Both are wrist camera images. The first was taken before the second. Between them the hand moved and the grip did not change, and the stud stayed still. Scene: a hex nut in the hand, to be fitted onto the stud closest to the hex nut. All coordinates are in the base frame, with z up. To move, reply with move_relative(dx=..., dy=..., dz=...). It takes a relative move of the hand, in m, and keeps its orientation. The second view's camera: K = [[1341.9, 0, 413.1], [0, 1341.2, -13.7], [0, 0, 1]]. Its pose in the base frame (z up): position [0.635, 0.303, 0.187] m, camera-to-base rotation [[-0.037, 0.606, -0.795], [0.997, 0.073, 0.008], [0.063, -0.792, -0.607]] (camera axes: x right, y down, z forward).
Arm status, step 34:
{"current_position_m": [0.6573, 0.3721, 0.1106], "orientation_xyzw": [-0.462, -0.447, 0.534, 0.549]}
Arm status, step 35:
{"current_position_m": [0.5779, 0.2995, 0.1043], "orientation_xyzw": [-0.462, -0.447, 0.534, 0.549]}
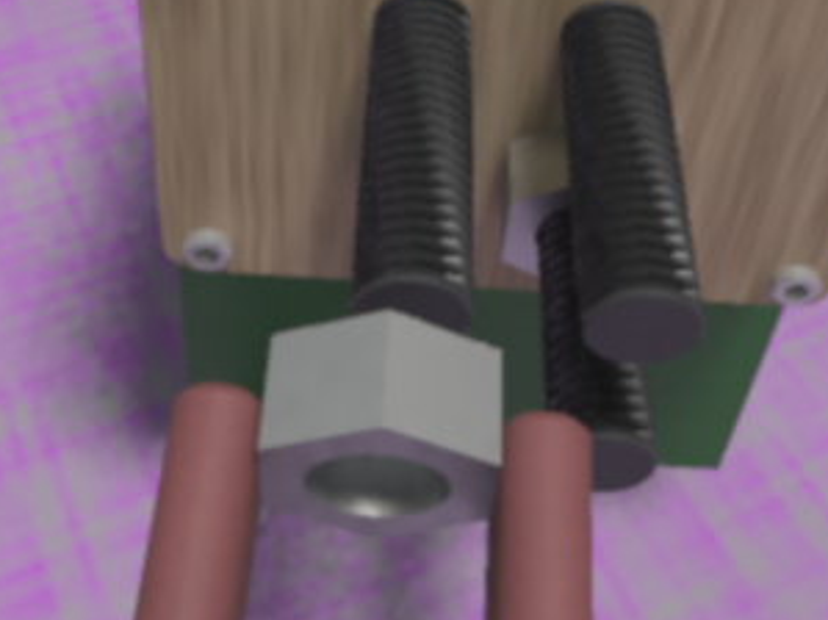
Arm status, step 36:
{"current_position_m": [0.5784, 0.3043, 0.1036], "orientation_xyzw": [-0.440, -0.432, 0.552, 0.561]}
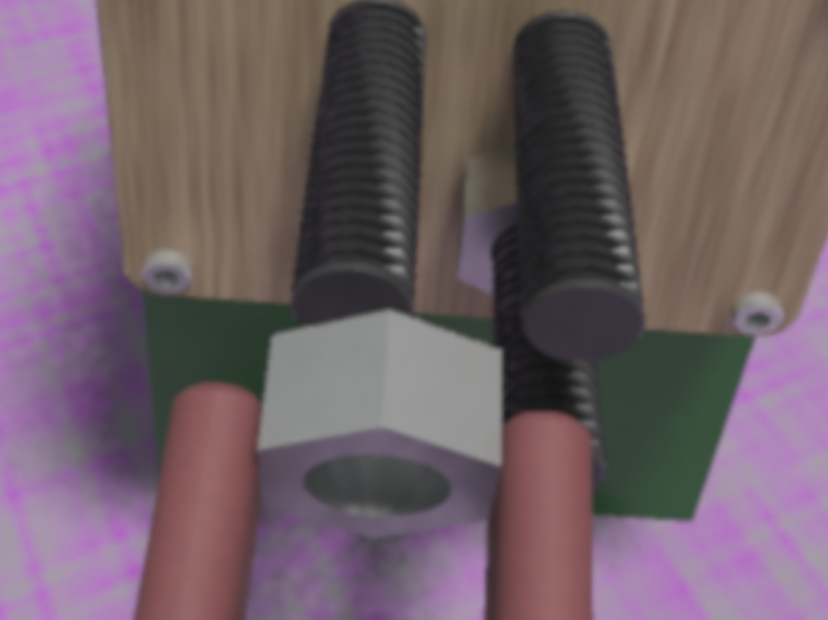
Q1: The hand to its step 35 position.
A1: move_relative(dx=-0.0005, dy=-0.0048, dz=0.0007)
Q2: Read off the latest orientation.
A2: [-0.440, -0.432, 0.552, 0.561]
